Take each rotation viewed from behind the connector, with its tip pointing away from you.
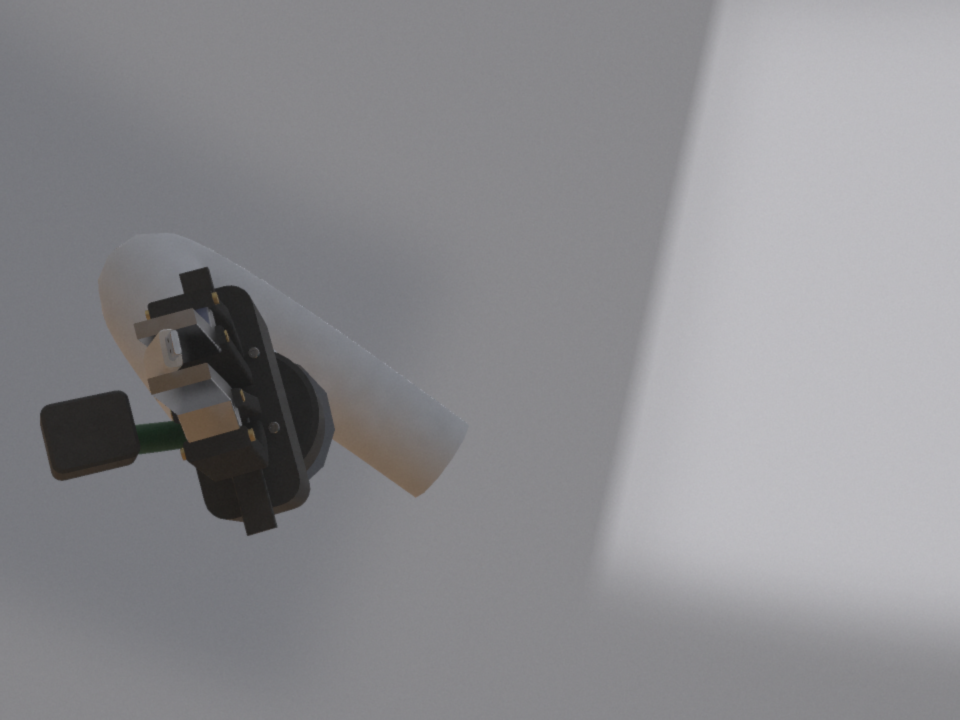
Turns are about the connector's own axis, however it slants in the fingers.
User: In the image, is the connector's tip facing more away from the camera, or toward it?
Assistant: toward
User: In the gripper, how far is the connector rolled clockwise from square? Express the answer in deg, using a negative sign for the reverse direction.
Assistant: -2
